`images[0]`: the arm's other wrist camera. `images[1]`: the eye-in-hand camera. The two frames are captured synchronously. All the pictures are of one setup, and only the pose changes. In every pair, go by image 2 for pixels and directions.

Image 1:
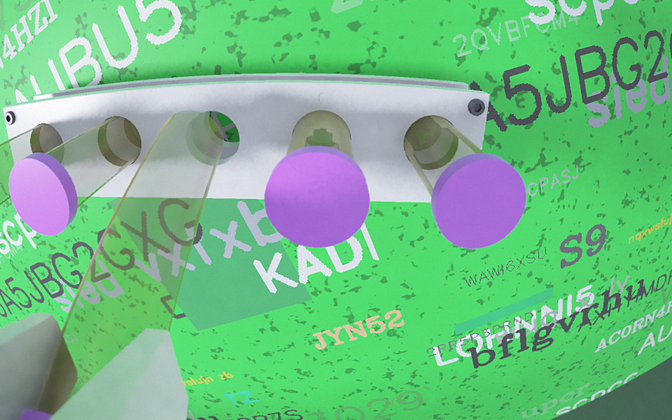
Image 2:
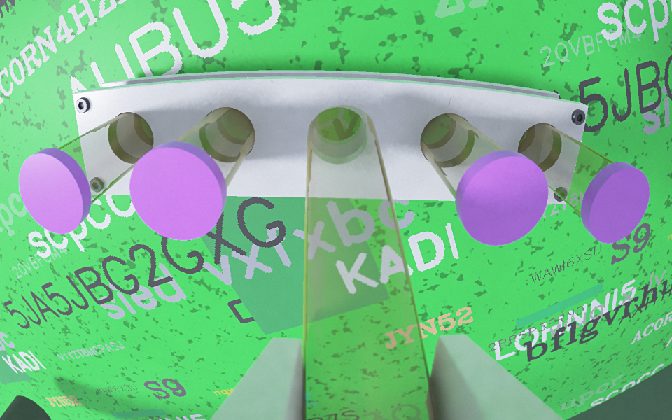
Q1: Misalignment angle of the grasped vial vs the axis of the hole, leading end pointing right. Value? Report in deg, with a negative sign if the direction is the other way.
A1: -2
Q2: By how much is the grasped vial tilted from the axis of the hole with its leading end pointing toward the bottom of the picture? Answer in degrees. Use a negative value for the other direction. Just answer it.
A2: -16
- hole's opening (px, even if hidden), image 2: (338, 136)

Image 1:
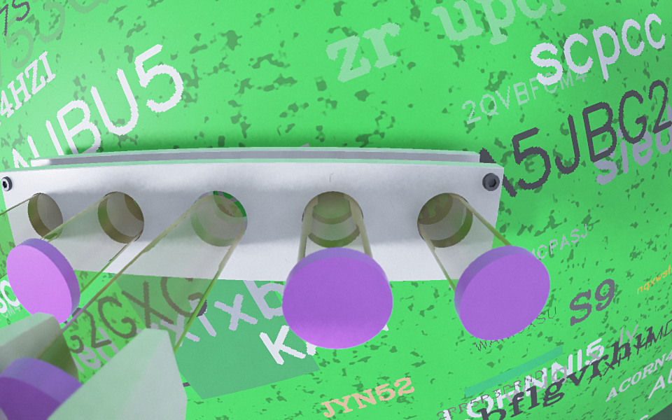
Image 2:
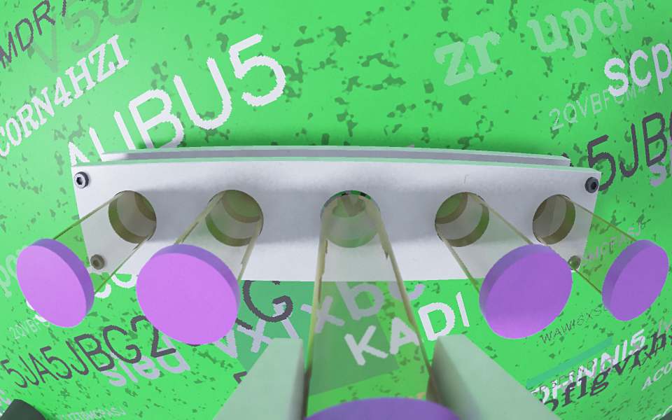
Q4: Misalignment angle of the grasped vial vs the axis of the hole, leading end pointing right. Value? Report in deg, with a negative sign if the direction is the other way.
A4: 1
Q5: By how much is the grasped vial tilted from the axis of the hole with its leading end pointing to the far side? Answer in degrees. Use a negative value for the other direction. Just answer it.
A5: 2
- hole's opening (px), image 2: (350, 219)

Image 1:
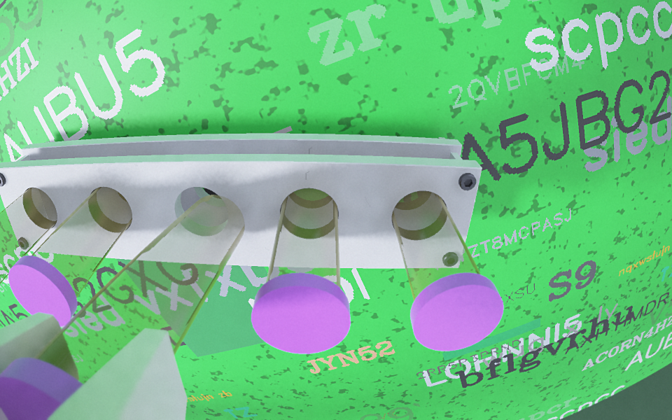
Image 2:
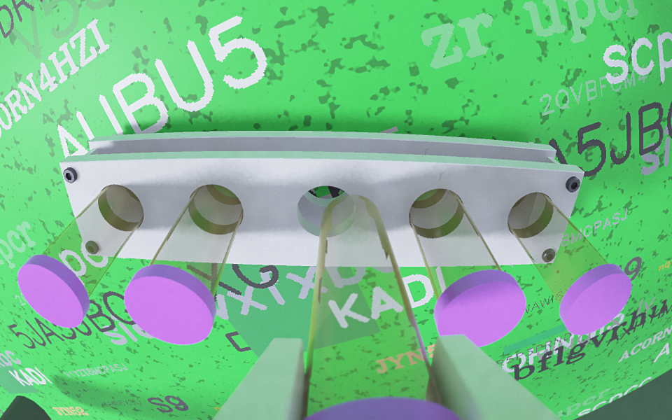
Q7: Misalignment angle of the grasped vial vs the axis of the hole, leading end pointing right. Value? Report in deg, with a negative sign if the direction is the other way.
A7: 0
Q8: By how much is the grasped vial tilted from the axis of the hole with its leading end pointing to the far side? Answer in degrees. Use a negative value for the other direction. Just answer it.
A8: 12
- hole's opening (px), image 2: (326, 212)

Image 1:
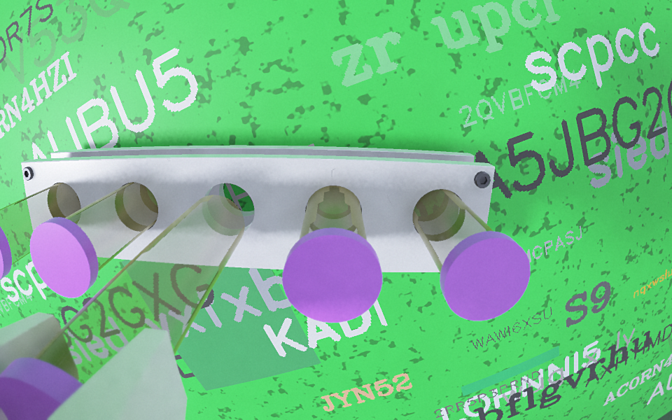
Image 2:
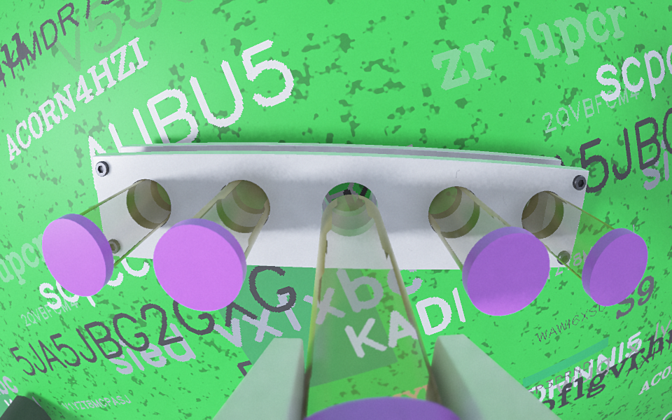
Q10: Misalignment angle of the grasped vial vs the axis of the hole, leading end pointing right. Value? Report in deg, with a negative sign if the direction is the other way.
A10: 0
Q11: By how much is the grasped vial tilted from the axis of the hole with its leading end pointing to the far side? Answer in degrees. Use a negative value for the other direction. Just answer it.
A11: 0
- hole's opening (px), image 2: (350, 210)

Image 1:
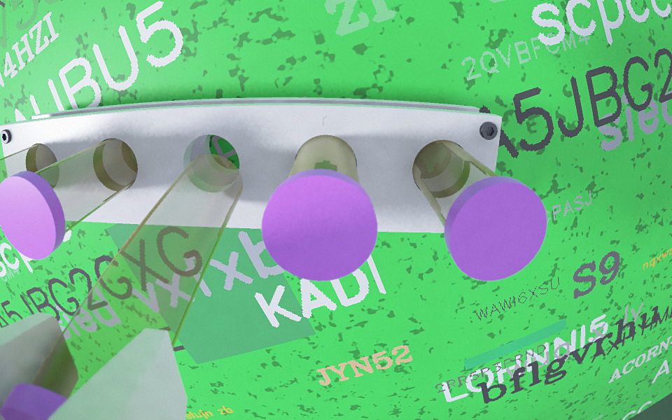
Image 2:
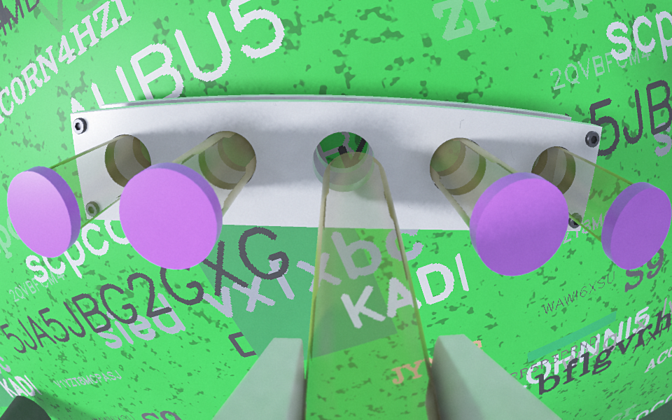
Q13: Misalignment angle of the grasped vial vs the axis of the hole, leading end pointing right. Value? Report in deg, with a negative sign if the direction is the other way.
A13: 2
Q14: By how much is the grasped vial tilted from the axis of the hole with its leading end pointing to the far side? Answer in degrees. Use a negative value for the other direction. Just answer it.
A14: -8
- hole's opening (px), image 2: (343, 162)
